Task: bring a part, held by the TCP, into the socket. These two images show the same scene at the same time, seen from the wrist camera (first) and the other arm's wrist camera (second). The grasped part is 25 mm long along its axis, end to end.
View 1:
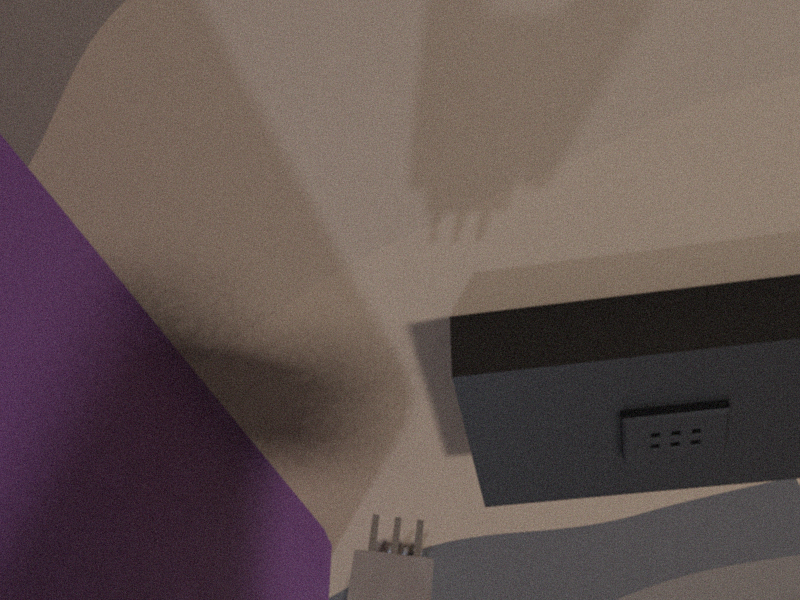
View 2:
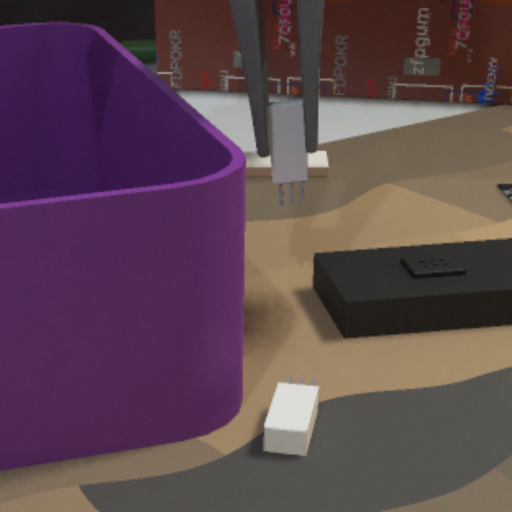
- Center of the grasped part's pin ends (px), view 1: (397, 525)
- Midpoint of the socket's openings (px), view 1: (675, 439)
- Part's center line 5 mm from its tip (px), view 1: (393, 562)
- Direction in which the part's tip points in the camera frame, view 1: [0.09, -0.64, 0.76]
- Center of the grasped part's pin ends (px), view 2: (292, 203)
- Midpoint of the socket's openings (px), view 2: (433, 262)
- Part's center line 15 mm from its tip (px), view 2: (288, 142)
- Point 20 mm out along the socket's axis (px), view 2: (441, 185)
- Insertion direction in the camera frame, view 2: [0.04, 0.87, 0.49]
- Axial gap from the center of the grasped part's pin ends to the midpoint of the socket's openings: 14 mm
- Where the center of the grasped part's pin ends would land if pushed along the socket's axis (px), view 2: (290, 257)
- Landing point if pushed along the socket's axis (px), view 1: (398, 421)
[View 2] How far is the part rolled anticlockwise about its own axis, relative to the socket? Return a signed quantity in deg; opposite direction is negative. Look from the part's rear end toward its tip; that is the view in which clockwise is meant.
-15
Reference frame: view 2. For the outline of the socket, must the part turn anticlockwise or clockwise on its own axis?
Anticlockwise
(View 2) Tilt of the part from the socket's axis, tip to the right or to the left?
Right
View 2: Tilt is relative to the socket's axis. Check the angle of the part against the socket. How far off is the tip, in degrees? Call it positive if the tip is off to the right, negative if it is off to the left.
+6°
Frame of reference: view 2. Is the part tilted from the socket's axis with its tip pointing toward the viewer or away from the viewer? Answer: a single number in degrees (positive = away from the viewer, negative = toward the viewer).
-8
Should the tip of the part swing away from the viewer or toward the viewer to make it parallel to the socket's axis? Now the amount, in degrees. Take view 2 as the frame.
8 degrees away
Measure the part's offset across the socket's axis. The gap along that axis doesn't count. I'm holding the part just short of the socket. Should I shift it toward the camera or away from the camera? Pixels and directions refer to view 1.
I should shift it away from the camera.
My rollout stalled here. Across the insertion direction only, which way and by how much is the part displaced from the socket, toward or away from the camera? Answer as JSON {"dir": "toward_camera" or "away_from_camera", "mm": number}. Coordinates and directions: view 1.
{"dir": "toward_camera", "mm": 9}
